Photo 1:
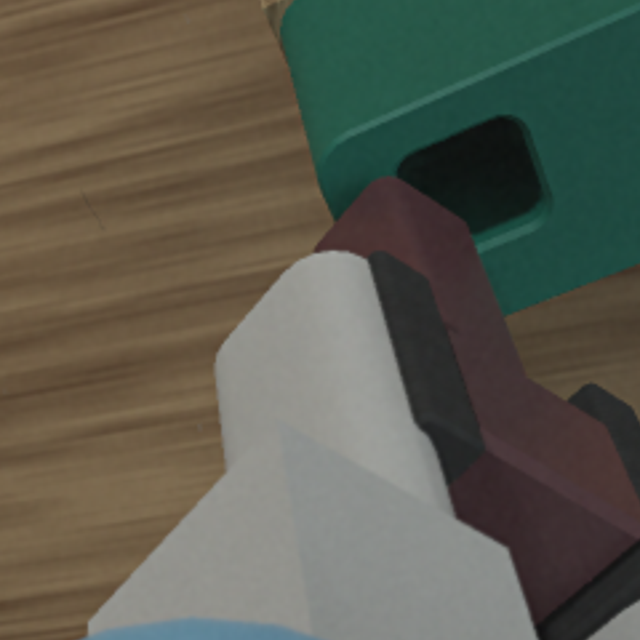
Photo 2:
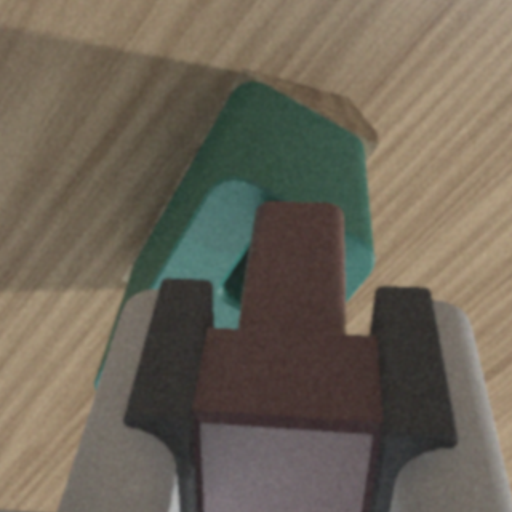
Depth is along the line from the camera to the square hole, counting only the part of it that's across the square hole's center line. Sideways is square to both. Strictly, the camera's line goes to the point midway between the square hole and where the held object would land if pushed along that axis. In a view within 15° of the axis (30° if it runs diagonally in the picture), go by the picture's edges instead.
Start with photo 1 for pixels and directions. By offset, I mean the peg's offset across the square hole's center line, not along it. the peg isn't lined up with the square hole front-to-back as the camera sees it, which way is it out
back, away from the camera
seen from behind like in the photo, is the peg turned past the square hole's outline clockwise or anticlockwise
anticlockwise
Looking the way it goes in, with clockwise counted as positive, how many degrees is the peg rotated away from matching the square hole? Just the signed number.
-30
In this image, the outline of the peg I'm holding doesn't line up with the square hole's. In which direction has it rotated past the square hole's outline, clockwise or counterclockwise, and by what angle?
Counterclockwise, 30°.
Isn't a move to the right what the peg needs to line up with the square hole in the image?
Yes
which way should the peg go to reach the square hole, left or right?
right
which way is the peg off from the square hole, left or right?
left
